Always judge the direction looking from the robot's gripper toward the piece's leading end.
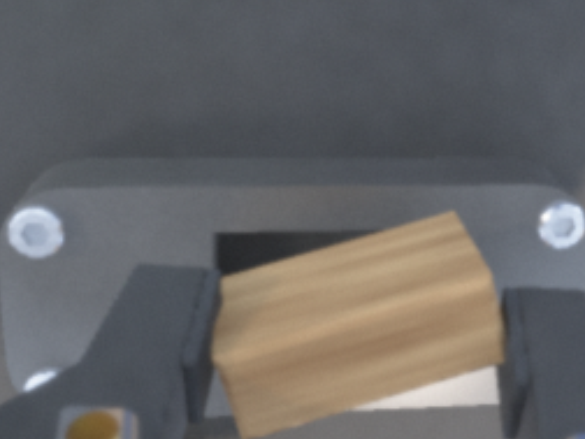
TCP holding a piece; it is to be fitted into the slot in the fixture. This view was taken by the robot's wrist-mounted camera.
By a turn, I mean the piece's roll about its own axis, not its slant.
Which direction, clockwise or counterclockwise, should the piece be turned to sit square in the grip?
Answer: Clockwise
